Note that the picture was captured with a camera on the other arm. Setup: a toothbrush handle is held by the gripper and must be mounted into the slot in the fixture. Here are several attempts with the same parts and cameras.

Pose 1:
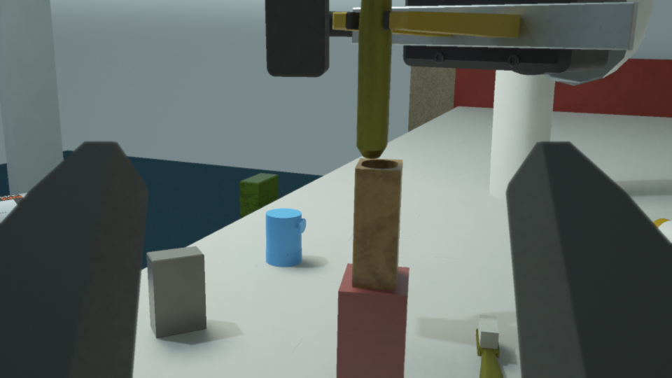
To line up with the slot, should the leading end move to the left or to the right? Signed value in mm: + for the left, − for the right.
-3
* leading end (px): (371, 154)

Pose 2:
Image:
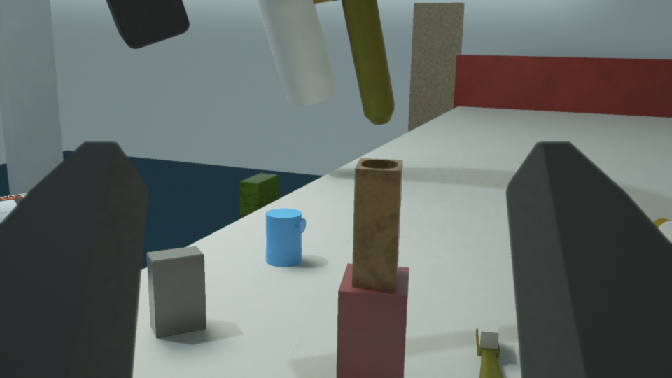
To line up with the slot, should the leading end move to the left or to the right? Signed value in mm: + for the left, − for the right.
0
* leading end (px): (381, 119)

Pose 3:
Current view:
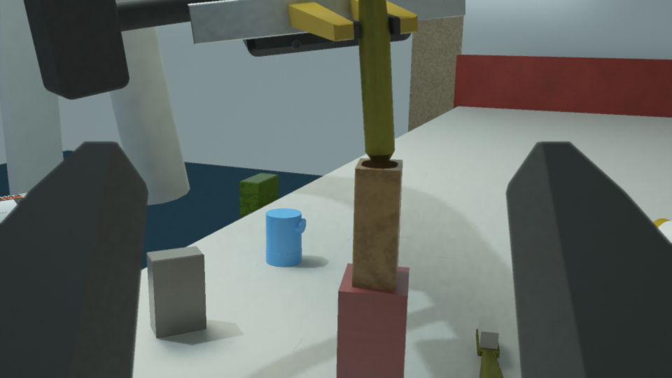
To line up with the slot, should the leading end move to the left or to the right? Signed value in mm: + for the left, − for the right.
0
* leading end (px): (380, 159)

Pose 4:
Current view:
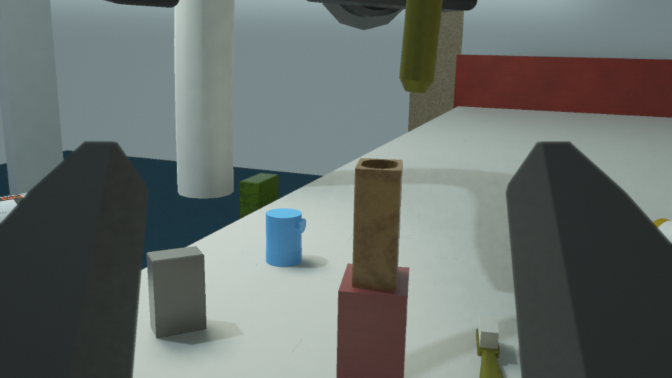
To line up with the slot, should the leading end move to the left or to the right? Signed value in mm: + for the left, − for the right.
11
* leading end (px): (414, 91)

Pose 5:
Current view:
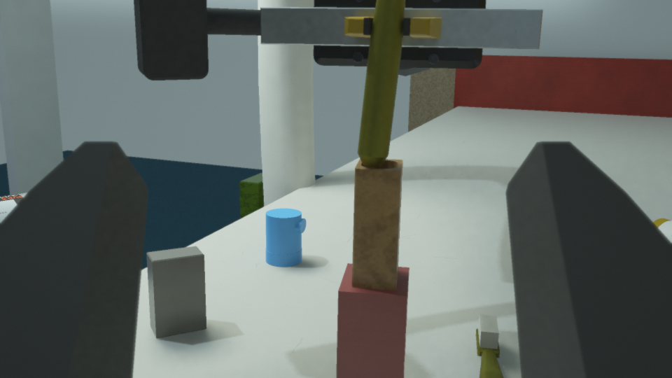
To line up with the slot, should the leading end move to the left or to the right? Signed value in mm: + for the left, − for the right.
-3
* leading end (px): (371, 164)

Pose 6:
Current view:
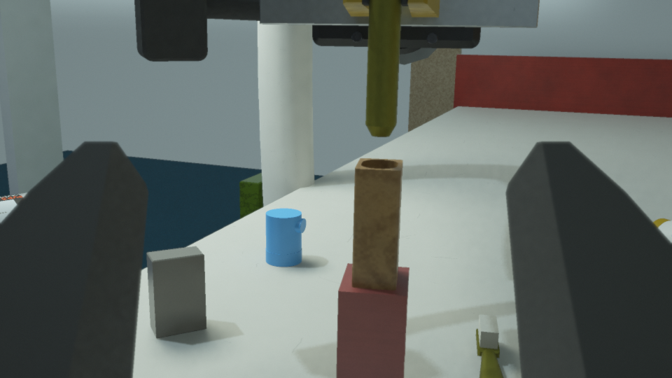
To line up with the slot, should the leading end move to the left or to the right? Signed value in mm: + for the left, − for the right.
0
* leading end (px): (380, 135)

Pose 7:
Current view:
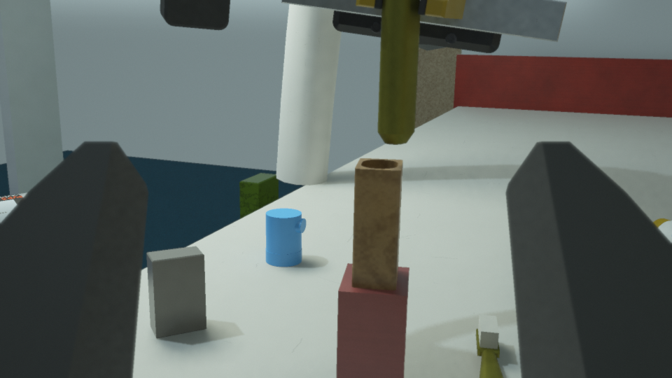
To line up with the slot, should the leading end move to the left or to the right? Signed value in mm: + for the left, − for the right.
5
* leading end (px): (395, 142)

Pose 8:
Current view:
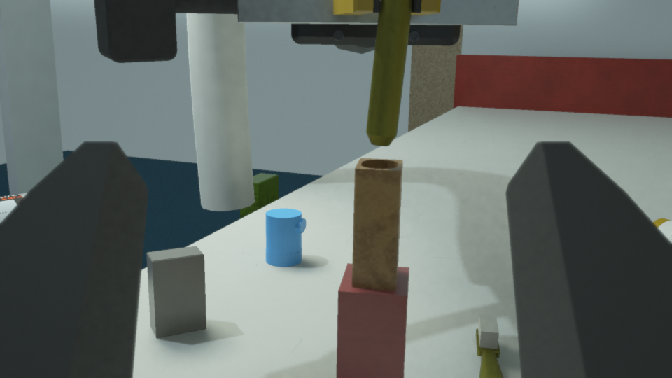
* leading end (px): (380, 143)
